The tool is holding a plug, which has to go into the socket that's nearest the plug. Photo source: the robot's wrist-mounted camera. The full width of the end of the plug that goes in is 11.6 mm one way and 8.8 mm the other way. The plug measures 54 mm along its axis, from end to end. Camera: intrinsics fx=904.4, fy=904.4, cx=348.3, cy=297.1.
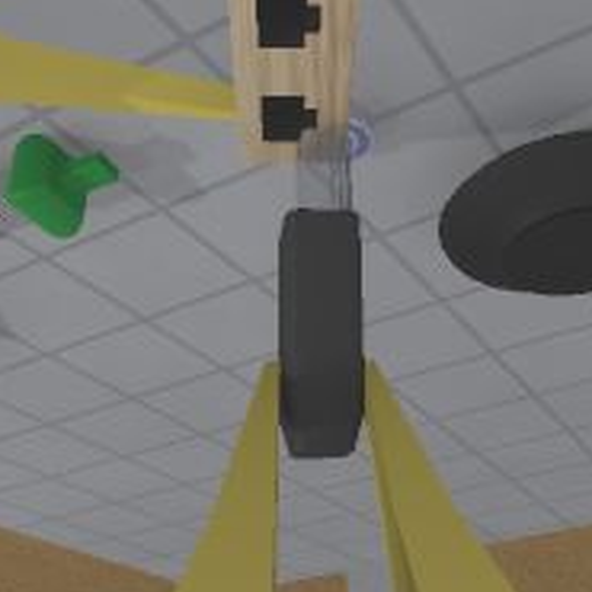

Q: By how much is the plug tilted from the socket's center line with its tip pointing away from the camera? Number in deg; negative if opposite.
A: -12

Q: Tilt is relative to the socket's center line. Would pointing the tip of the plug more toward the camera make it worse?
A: Yes

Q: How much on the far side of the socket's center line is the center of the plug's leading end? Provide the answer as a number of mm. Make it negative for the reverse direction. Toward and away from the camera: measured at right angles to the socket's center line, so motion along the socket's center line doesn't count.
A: 5.6

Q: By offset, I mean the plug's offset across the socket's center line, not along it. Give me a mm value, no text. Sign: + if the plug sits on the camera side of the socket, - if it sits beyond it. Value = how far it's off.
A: -5.6

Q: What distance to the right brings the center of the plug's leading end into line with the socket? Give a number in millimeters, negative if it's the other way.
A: -5.9
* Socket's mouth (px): (283, 119)
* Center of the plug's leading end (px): (317, 145)
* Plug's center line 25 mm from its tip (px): (319, 281)
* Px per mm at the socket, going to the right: 5.9
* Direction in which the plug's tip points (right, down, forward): [-0.02, -0.96, 0.27]
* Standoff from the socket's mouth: 1.3 mm
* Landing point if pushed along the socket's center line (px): (316, 139)
